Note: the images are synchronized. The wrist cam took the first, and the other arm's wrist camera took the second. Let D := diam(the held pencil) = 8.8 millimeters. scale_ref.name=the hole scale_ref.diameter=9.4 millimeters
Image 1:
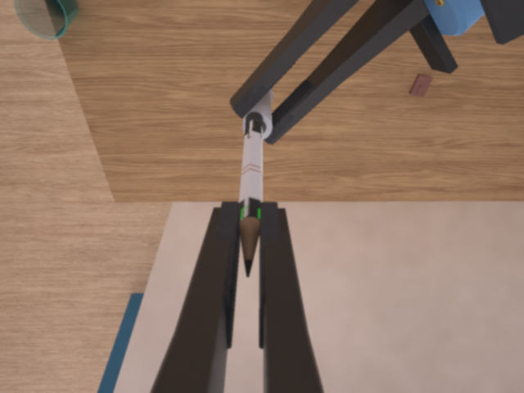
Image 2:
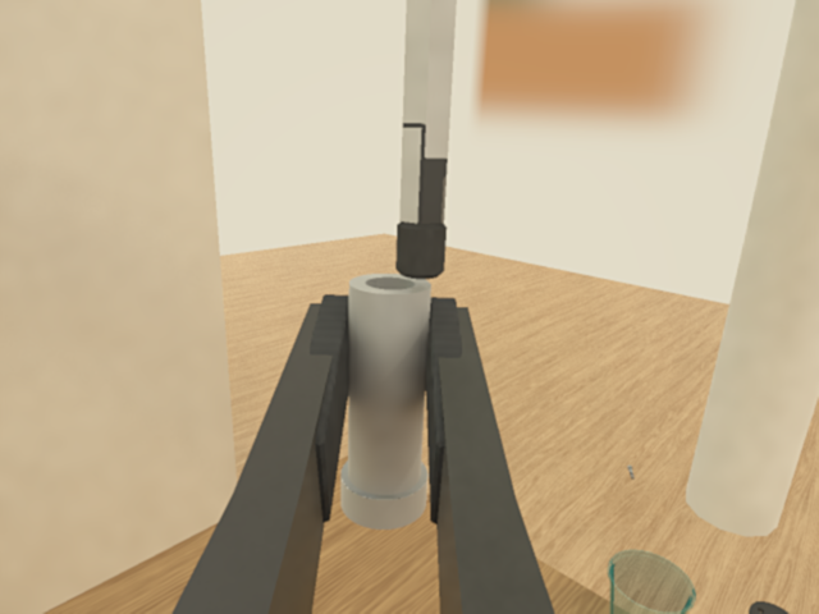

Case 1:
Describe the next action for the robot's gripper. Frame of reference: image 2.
Move the held pencil 5.4 mm left and 3.0 mm away from the camera. Then push it straight in.
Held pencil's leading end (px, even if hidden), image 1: [254, 118]
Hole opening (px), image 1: [257, 127]
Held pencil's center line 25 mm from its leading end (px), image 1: [253, 144]
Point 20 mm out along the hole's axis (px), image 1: [257, 147]
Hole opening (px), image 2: [390, 283]
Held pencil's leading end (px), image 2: [419, 274]
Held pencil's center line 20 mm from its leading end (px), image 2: [424, 159]
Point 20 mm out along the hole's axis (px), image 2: [393, 173]
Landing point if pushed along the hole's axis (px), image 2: [419, 288]
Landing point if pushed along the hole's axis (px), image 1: [254, 116]

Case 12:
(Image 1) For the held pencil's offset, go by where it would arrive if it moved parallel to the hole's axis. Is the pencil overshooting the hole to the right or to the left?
left

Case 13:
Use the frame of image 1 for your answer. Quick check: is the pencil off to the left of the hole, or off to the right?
It's off to the left.

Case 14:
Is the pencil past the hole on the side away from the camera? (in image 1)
No

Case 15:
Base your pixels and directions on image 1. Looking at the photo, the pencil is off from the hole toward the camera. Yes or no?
Yes
